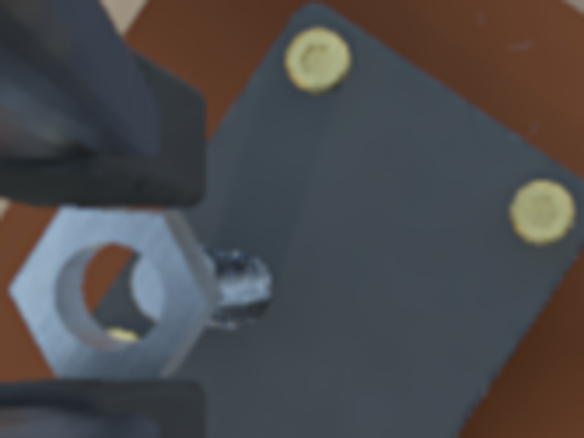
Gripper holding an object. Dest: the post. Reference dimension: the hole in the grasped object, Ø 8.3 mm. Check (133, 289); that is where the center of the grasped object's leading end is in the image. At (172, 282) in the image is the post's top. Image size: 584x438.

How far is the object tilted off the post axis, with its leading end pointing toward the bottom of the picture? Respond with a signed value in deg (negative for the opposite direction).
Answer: -6
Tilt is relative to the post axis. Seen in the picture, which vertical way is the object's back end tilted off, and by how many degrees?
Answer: Down, 6°
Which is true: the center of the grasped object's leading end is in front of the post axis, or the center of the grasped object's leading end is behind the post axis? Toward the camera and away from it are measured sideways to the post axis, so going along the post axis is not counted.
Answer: In front
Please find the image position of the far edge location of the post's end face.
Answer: (131, 277)
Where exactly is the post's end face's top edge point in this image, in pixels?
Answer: (177, 241)
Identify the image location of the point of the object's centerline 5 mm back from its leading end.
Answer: (115, 294)
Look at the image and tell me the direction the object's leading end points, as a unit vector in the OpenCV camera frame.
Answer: [-0.05, -0.11, 0.99]
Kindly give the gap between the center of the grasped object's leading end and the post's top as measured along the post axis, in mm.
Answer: 15.3
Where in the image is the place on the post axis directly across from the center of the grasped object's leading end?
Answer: (117, 275)
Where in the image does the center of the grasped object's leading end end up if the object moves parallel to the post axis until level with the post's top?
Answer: (186, 294)
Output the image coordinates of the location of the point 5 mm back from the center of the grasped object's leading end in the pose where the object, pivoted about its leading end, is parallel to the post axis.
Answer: (112, 287)
